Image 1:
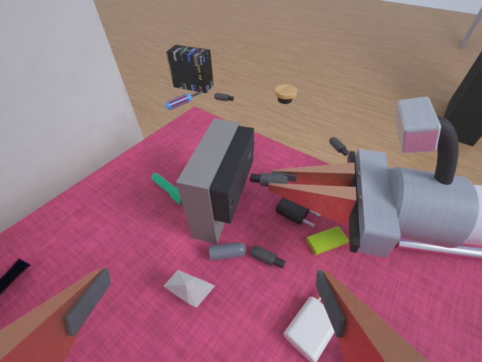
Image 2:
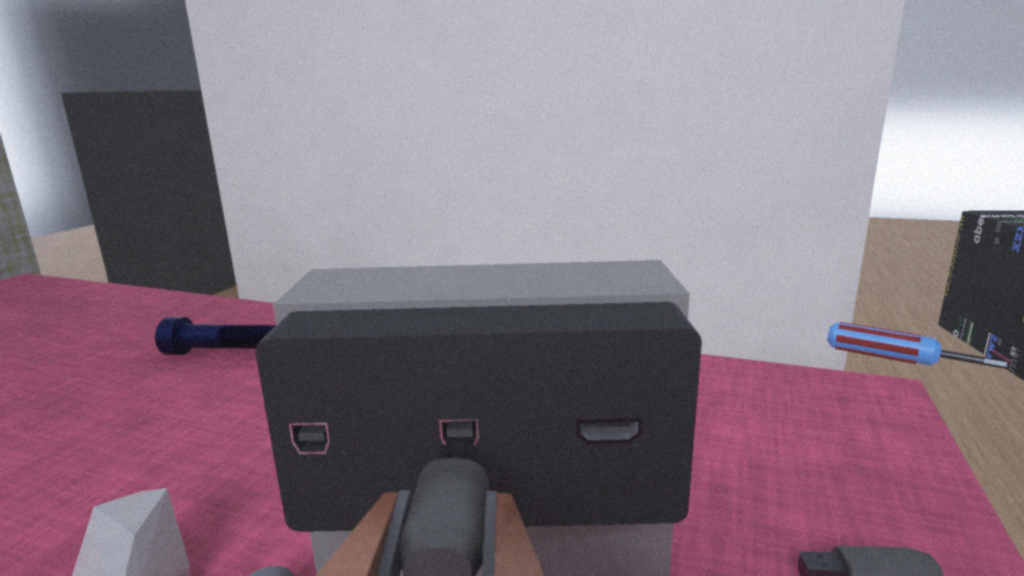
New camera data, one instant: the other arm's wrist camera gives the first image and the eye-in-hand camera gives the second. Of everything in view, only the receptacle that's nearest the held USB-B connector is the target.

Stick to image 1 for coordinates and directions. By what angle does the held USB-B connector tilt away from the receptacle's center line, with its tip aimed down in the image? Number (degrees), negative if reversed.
5
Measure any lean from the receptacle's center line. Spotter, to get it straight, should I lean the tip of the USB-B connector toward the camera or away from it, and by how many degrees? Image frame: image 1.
Toward the camera, 5°
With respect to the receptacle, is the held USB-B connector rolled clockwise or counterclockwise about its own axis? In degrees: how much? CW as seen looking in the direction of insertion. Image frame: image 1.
2 degrees clockwise
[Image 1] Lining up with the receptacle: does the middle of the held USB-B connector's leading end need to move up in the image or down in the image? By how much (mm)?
0.6 mm down
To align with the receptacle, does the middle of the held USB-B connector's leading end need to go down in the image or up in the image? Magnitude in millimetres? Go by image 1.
0.6 mm down
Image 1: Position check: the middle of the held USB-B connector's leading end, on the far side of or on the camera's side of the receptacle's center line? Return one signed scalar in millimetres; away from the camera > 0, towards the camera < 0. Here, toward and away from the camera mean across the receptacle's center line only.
0.5
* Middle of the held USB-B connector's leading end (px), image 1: [250, 178]
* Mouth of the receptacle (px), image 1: [241, 176]
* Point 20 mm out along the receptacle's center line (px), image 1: [258, 180]
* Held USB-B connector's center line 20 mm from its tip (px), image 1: [267, 179]
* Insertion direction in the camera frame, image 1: [-0.96, -0.19, 0.19]
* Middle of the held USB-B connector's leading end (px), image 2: [459, 458]
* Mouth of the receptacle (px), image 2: [459, 434]
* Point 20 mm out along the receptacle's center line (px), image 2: [452, 484]
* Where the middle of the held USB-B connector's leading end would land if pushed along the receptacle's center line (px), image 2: [462, 434]
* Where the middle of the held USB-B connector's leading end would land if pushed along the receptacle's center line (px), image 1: [241, 176]
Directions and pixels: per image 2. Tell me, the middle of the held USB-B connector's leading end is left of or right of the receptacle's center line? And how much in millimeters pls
0.8 mm right
